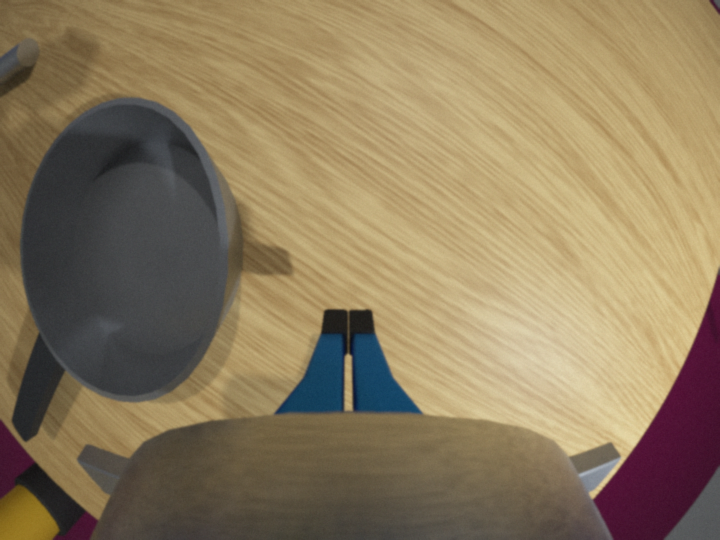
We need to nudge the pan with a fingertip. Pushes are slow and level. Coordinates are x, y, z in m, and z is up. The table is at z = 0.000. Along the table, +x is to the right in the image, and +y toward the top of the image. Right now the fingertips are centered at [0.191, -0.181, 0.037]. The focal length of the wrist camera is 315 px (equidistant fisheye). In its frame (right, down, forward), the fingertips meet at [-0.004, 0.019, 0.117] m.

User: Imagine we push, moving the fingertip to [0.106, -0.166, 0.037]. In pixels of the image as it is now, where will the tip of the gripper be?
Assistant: [147, 279]

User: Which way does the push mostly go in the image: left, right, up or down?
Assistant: left

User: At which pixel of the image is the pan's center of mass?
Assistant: [117, 264]

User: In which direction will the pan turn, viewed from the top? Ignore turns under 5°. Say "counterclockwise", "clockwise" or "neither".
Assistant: neither

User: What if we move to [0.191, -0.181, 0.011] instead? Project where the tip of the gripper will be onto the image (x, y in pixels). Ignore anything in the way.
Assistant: [348, 306]

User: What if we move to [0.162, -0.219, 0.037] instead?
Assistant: [280, 407]

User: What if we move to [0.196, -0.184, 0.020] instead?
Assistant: [360, 316]

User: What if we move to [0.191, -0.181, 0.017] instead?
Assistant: [348, 309]
